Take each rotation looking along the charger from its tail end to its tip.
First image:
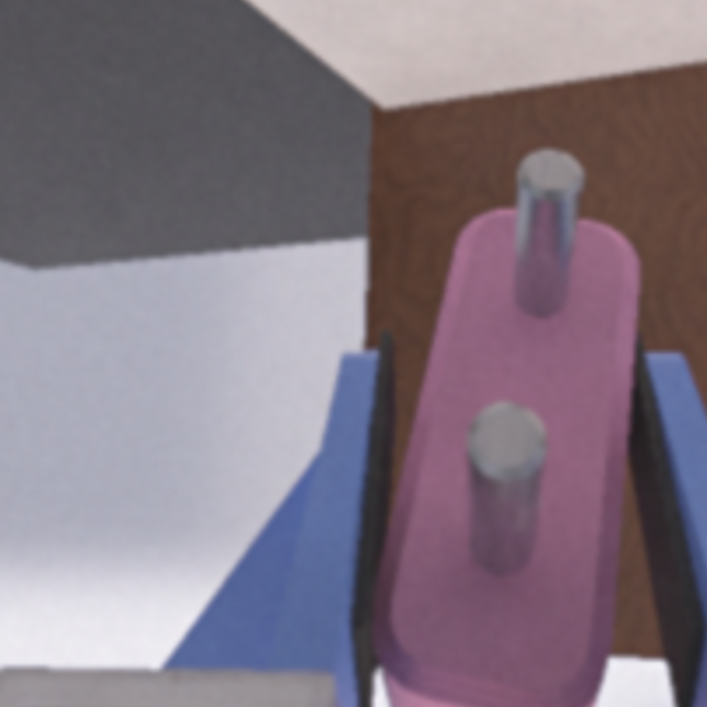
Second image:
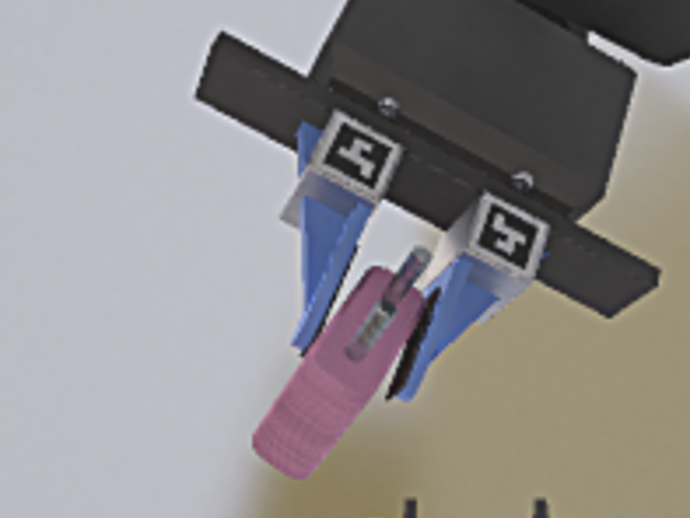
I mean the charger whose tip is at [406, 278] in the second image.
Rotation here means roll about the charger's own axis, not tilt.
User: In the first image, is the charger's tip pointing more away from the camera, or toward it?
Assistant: Toward
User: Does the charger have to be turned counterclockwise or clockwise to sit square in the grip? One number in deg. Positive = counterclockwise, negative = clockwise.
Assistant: -11
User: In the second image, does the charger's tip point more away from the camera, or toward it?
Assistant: Toward
